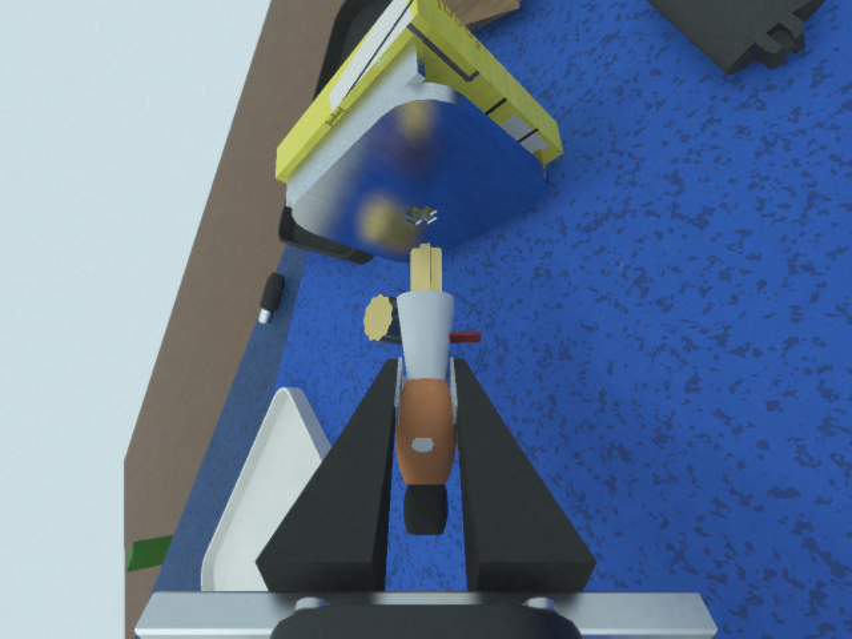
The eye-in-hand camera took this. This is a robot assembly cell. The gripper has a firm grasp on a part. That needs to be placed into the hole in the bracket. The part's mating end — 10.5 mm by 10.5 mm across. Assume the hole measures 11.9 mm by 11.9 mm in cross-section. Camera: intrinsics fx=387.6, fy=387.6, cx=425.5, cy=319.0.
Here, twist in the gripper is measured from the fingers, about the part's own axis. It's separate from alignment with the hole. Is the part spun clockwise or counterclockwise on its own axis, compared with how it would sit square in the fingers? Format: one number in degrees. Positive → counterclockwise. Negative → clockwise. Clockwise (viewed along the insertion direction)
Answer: +5
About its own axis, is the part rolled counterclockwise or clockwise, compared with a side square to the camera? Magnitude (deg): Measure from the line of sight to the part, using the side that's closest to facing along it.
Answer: 5° counterclockwise
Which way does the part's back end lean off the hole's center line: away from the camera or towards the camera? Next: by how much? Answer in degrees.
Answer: 1° towards
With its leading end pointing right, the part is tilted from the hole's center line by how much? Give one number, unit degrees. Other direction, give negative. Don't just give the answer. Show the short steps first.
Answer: Leading end at [426, 250]
50 mm back along its center line: [426, 394]
If it were straight, that would be at [437, 394]
The difference has a component of 10.5 px left
At about 3.24 px/mm, that's 10.5 / 3.24 = 3.2 mm
Its back end leans asin(3.2 / 50) = 4° that way, so its leading end points right
Answer: +4
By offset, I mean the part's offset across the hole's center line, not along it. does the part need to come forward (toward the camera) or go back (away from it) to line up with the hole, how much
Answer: back, 19.0 mm
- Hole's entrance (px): [421, 215]
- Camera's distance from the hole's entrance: 16.7 cm
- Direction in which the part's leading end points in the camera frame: [0.00, -0.95, 0.32]
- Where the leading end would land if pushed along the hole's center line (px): [421, 186]
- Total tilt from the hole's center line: 4°
